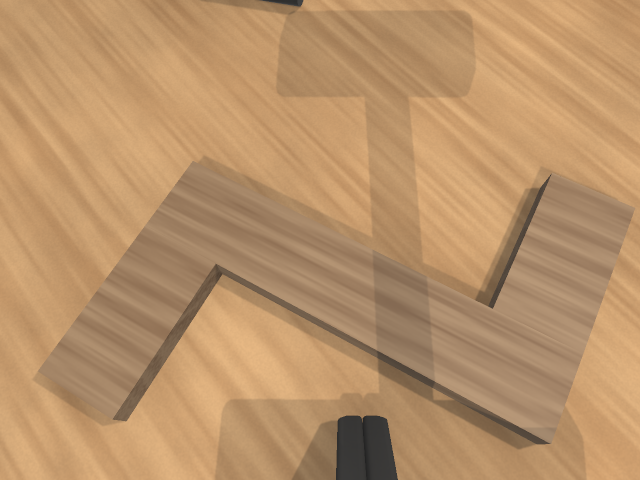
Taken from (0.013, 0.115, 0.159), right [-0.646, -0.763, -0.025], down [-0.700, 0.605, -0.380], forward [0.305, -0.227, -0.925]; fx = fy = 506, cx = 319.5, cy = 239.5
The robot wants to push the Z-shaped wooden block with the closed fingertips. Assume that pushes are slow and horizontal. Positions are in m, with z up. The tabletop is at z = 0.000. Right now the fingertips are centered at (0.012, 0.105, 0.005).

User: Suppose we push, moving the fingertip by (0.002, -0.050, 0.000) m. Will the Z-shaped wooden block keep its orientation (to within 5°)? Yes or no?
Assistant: No

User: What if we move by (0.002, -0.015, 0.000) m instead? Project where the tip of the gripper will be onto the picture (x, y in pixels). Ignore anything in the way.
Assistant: (396, 384)
